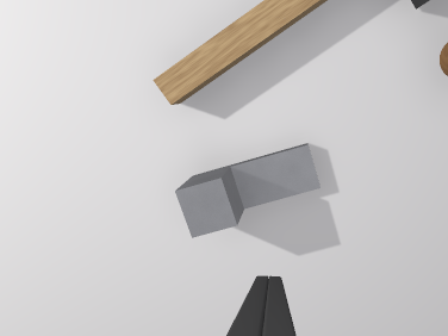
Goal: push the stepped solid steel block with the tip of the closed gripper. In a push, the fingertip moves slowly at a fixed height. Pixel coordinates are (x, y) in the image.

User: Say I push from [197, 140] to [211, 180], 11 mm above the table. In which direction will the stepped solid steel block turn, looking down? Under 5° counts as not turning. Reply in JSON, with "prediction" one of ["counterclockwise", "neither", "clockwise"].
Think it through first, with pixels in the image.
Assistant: In the image, it goes mostly down.
The center of mass is at [231, 192].
The push's line passes left of the center of mass.
Pushing down, left of the center of mass, turns it counterclockwise.
Answer: {"prediction": "counterclockwise"}
